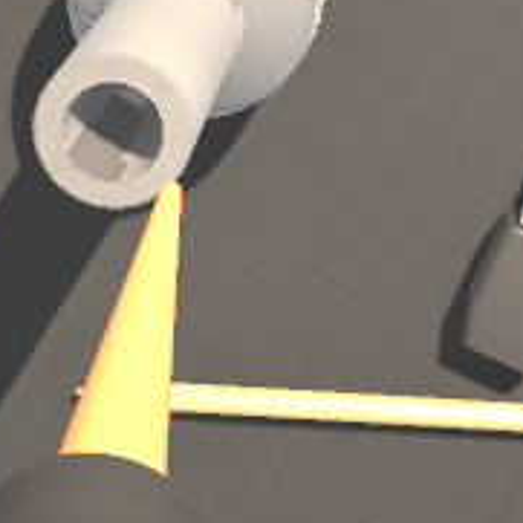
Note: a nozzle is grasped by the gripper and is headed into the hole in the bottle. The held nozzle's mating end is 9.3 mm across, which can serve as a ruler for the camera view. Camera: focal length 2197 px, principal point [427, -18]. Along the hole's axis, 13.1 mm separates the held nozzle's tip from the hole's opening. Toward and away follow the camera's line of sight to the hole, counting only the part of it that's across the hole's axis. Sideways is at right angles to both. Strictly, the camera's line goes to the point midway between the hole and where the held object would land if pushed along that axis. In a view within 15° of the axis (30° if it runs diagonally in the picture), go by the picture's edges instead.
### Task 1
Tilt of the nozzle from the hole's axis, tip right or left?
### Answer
left
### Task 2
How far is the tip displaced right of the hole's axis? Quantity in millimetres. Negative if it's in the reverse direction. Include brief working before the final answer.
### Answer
Tip at [170, 190], hole at [112, 132]
Gap along the axis ≈ 13.1 mm
Pushed straight in, it lands at [186, 154]
Its miss has a component of 76.3 px right
Scale that way ≈ 10.39 px/mm
Offset = 76.3 / 10.39 = 7.3 mm
So: 7.3
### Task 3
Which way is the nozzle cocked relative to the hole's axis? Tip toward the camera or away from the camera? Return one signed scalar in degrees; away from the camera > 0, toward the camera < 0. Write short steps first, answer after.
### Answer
If it were straight, the nozzle would be seen about 17° from end-on
It's seen about 30° from end-on
Its back end leans 30 - 17 = 13° away from the camera, so its tip points toward the camera
So: -13
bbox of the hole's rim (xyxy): [61, 82, 163, 181]
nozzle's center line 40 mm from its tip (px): [112, 460]
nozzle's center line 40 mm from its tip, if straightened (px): [107, 337]
